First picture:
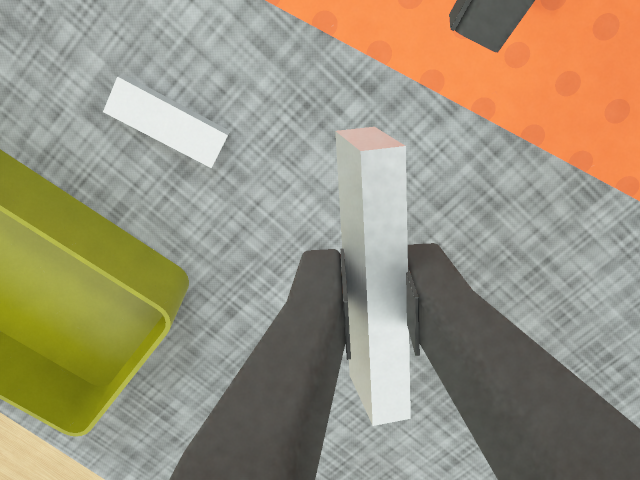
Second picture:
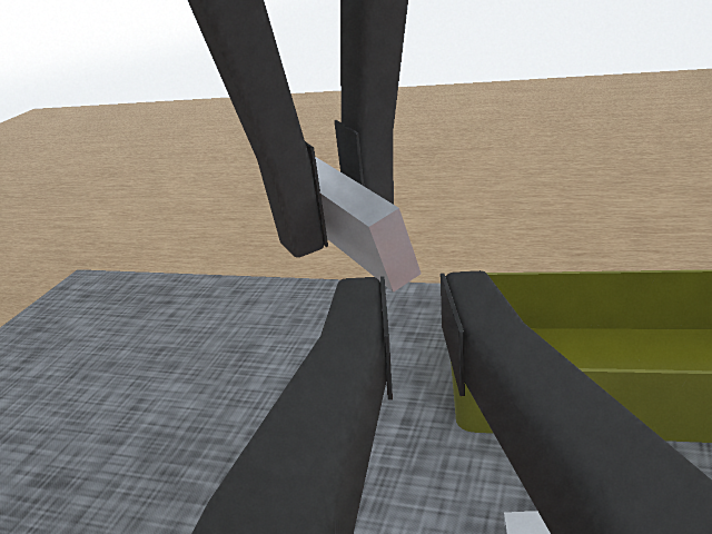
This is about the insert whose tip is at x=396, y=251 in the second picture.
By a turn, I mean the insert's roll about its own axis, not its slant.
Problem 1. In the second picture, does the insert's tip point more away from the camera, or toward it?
toward

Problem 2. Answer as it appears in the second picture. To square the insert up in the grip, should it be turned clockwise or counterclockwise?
clockwise

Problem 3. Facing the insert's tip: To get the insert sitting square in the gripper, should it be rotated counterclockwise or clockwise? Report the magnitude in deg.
12 degrees clockwise

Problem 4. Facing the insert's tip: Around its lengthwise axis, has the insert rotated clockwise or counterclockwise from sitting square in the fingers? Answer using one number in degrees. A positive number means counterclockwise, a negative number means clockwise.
12

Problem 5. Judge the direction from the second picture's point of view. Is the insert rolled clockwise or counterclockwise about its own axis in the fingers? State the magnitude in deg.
12 degrees counterclockwise
